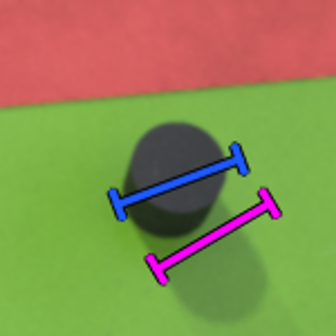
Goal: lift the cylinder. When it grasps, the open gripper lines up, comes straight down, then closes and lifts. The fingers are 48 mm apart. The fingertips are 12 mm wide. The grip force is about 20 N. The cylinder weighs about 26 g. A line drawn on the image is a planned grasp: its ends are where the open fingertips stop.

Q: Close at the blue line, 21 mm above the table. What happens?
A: It's held firmly, and lifts cleanly.
